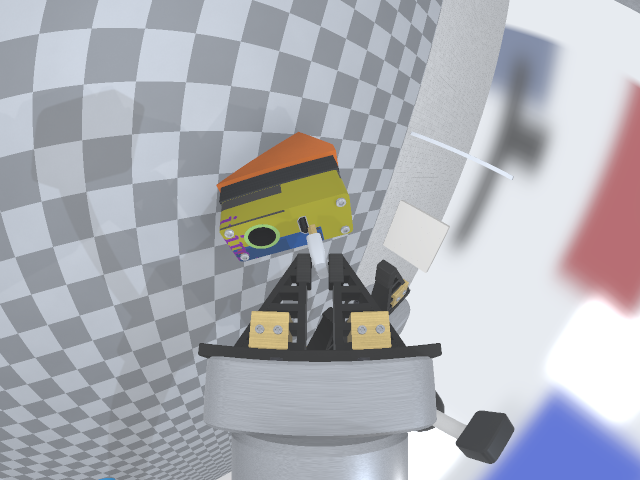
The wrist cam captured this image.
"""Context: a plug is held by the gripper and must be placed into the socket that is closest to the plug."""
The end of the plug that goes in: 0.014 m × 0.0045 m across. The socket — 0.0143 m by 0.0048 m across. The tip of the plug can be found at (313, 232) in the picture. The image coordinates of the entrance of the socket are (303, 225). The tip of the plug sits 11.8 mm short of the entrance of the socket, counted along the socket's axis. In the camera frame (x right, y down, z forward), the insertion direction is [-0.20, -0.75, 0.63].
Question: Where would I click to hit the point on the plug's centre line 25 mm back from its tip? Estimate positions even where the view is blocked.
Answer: (321, 268)

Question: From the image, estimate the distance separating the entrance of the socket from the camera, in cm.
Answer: 16.0 cm

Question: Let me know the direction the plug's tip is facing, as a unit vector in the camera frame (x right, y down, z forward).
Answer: [-0.19, -0.75, 0.63]

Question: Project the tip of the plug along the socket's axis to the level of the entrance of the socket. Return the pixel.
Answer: (309, 218)

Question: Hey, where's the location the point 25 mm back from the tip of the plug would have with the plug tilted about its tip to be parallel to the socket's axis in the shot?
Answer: (322, 268)

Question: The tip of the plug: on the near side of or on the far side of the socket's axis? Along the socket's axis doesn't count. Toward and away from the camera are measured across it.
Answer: Near side

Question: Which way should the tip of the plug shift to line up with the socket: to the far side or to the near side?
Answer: Far side

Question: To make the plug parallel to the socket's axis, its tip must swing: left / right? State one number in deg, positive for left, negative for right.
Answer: 1

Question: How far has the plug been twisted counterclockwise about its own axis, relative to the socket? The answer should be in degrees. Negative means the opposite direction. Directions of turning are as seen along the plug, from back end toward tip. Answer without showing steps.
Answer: 0
